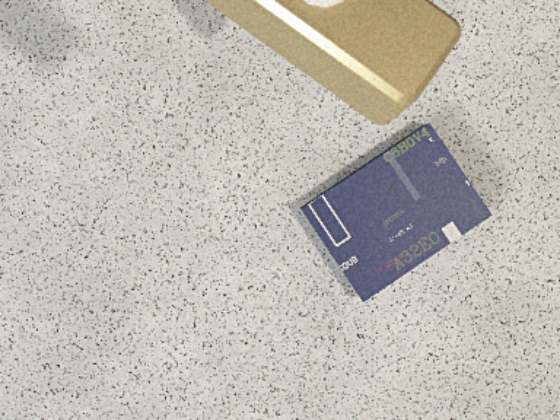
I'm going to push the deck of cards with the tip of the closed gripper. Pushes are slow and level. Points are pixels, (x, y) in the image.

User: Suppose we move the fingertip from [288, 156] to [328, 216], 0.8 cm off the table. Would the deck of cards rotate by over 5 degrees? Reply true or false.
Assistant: true
